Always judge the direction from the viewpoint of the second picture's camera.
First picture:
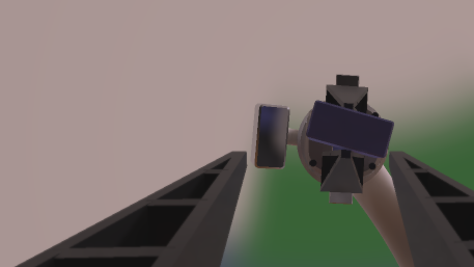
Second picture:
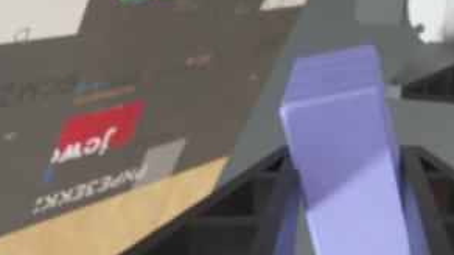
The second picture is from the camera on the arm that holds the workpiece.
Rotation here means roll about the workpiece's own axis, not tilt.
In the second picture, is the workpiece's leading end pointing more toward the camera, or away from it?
away
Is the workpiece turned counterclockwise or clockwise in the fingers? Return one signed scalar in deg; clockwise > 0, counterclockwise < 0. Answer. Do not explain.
-12
